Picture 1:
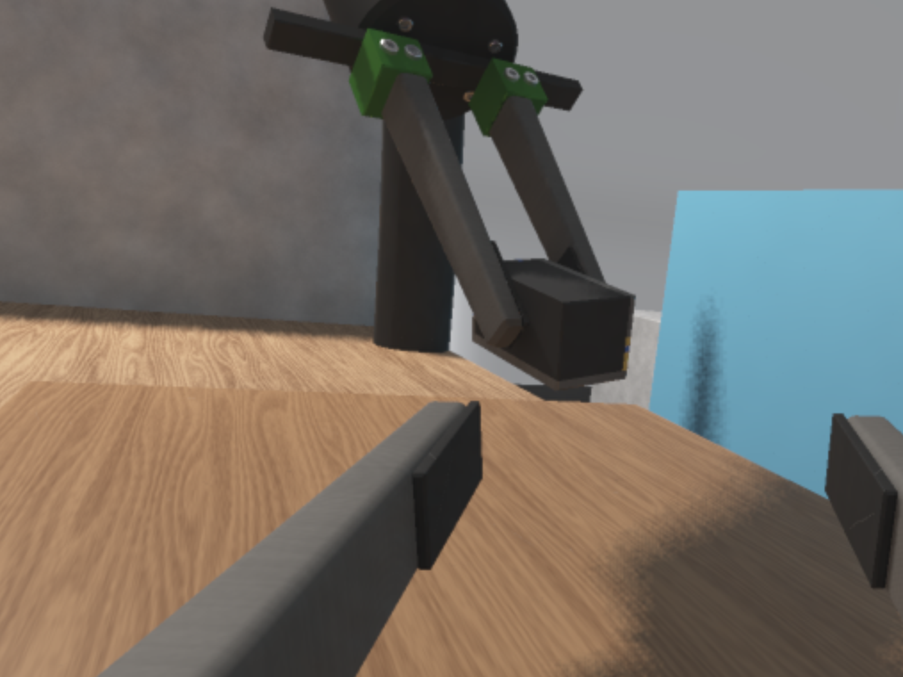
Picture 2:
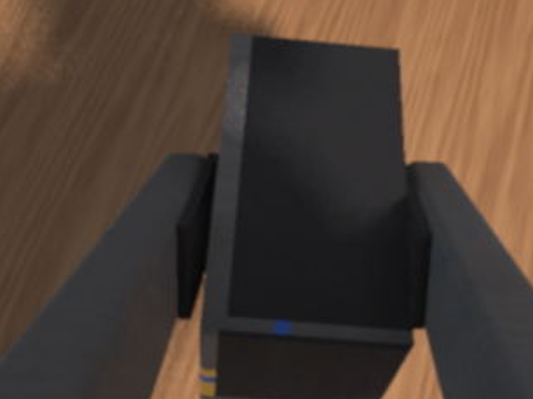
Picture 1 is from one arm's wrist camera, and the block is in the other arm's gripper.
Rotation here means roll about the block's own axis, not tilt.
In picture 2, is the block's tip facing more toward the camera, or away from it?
away
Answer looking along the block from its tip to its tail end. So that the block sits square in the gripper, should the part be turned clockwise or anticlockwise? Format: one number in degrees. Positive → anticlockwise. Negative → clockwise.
-5
